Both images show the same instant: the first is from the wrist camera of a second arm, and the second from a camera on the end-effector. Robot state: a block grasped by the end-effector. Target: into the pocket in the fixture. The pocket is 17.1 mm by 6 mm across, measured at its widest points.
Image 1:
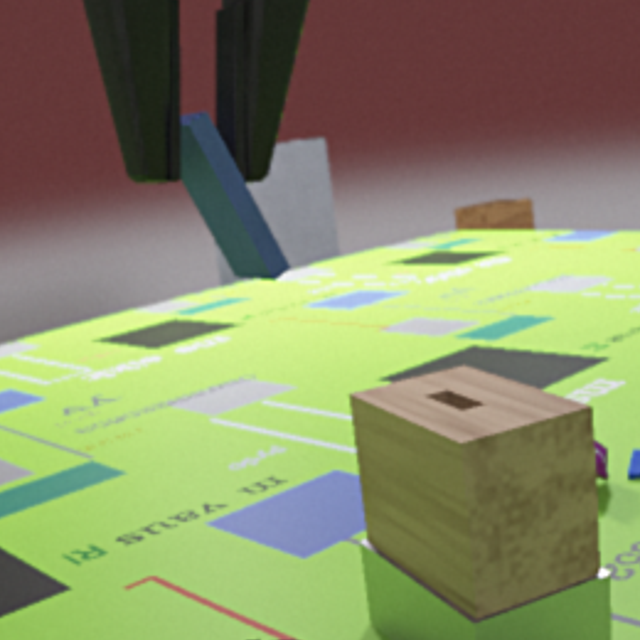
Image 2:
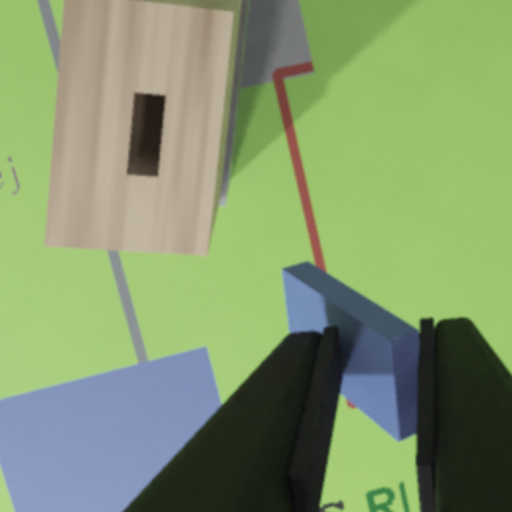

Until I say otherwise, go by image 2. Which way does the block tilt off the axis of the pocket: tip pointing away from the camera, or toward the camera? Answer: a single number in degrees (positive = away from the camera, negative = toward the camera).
9
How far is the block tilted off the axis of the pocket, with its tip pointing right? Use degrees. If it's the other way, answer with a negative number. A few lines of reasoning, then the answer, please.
Tip at (299, 306)
30 mm back along its center line: (380, 365)
If it were straight, that would be at (301, 391)
The difference has a component of 74.1 px right
At about 6.6 px/mm, that's 74.1 / 6.6 = 11.2 mm
Its back end leans asin(11.2 / 30) = 22° that way, so its tip points left
So: -22
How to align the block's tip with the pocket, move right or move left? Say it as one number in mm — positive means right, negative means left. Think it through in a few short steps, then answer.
Tip at (299, 306), pocket at (146, 135)
Gap along the axis ≈ 31.9 mm
Pushed straight in, it lands at (297, 243)
Its miss has a component of 170.3 px right
Scale that way ≈ 5.01 px/mm
Offset = 170.3 / 5.01 = 34.0 mm
So: -34.0
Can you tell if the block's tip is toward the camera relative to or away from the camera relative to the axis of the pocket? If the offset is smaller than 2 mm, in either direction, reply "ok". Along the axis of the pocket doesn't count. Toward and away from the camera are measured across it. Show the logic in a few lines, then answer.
Image 2: tip at (299, 306), pocket at (146, 135)
Image 1: tip at (263, 273), pocket at (454, 400)
Let g be the gap along the axis, d the offset away from image 2's camera, and s the offset to the right in image 2
s ≈ 34.0 mm
In image 2 it looks 14.5 mm out along the axis: 0.27 g + 0.91 d - 0.3 s = 14.5
In image 1 it looks 31.4 mm out along the axis: 0.96 g + 0.25 d - 0.11 s = 31.4
Solving: g = 32.0 mm, d = 17.6 mm
So: away
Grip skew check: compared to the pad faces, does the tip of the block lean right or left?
left
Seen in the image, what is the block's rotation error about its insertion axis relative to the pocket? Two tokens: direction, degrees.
anticlockwise 12
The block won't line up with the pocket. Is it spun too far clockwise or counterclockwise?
It's spun 12° too far counterclockwise.
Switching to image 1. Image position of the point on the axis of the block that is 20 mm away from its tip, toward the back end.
(220, 195)
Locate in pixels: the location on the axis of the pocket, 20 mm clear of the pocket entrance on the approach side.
(444, 309)
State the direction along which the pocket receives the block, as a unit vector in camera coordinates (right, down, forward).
[0.13, 0.97, 0.23]
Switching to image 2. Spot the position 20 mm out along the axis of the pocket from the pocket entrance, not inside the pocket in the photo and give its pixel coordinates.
(130, 161)
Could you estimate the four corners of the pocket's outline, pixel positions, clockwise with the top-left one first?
(134, 92), (166, 95), (158, 177), (126, 174)
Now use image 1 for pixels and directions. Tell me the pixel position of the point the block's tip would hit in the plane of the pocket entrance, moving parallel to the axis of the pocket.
(283, 414)
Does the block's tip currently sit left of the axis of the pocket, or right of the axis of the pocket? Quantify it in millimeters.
37.7 mm left
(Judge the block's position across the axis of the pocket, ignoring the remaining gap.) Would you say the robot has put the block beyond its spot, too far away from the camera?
Yes
